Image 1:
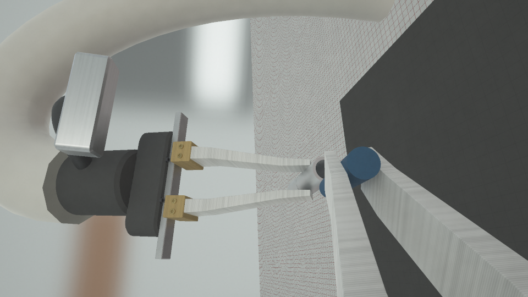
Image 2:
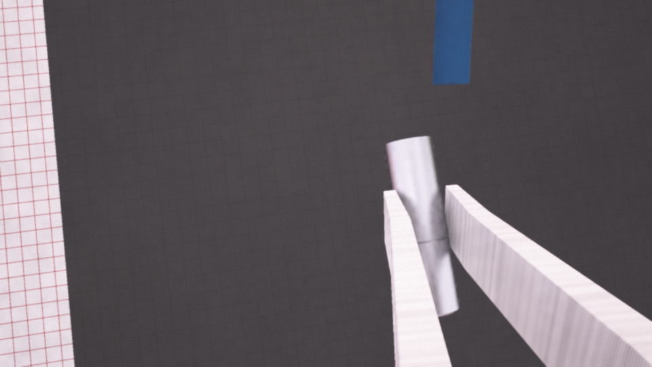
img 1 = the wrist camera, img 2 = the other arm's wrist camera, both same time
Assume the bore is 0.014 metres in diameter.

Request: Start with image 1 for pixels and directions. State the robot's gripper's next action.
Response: Tilt the grasped rod's rear end 13° to the right and 7° toward the top of the picture, pivoting on its tip. Shift the grasped rod 5.8 mm to the right and 17.7 mm toward the top of the picture. Then push it straight in.
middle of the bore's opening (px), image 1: (325, 169)
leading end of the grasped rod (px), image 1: (329, 187)
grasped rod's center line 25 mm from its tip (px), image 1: (337, 181)
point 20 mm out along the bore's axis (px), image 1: (337, 159)
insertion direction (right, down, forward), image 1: [-0.21, 0.36, 0.91]
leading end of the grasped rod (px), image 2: (450, 83)
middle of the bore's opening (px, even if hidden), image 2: (407, 141)
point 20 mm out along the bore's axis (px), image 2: (399, 89)
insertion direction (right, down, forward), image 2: [0.15, 0.99, -0.05]
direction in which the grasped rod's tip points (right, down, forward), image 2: [0.01, 0.98, 0.18]
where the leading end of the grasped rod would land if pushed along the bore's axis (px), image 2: (458, 132)
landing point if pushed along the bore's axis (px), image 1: (319, 194)
